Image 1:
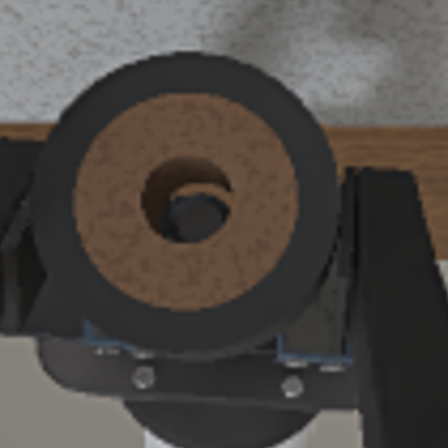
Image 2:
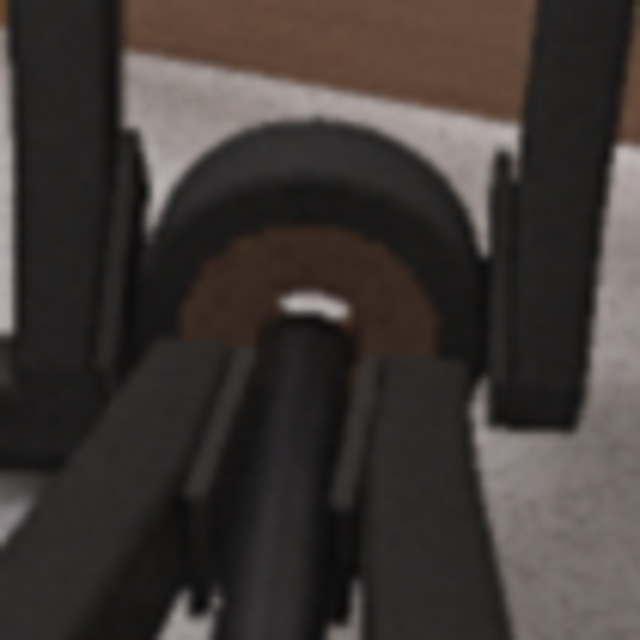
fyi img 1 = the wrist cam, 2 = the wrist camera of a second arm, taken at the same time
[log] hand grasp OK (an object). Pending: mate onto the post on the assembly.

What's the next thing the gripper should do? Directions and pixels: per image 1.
It's lined up and straight, so push it straight on.
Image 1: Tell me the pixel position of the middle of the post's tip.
(200, 223)
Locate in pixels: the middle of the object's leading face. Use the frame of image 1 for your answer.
(201, 222)
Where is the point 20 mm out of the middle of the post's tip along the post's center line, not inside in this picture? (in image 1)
(182, 193)
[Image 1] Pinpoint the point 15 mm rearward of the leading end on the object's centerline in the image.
(187, 200)
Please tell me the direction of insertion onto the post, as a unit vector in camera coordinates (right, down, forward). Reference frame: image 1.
[-0.09, 0.17, 0.98]
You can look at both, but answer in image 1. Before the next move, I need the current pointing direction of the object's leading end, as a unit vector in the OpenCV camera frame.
[-0.09, 0.17, 0.98]
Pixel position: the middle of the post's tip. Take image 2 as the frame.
(308, 342)
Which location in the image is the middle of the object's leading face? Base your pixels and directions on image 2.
(310, 342)
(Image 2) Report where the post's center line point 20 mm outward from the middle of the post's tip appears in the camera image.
(320, 258)
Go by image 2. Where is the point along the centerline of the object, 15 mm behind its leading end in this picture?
(318, 278)
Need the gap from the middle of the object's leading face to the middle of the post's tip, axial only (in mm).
0.2 mm
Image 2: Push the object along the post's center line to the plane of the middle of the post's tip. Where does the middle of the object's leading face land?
(310, 344)
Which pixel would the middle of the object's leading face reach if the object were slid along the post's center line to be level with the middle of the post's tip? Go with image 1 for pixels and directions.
(201, 222)
